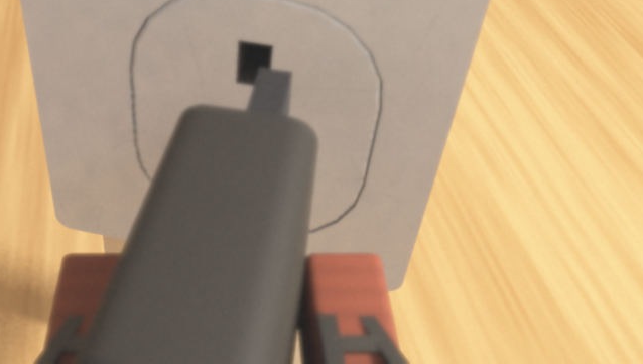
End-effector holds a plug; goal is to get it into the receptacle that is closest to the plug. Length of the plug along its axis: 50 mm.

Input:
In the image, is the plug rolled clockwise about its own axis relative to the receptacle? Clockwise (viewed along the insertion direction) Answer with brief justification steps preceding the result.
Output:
Across its tip, its midline runs from (256, 151) to (286, 155)
Matched to the receptacle, that would run from (256, 151) to (286, 156)
So it's rolled about 2° counterclockwise
So: No
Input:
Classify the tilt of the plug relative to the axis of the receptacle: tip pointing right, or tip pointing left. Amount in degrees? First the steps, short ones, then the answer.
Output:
Tip at (271, 153)
30 mm back along its center line: (221, 344)
If it were straight, that would be at (221, 344)
The difference has a component of 0.0 px right
At about 9.75 px/mm, that's 0.0 / 9.75 = 0.0 mm
Its rear end leans asin(0.0 / 30) = 0° that way
So: 0°
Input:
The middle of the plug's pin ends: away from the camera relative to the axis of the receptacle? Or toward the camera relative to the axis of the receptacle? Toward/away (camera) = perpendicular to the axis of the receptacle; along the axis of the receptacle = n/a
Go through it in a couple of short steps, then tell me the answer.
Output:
Tip at (271, 153), receptacle at (249, 128)
Gap along the axis ≈ 6.0 mm
Pushed straight in, it lands at (278, 125)
Its miss has a component of 10.5 px toward the camera
Scale that way ≈ 5.39 px/mm
Offset = 10.5 / 5.39 = 1.9 mm
So: Toward
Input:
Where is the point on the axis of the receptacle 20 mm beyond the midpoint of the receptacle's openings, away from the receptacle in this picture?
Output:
(217, 231)
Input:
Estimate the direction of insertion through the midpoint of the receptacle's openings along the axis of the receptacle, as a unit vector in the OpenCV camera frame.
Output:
[0.22, -0.62, 0.75]
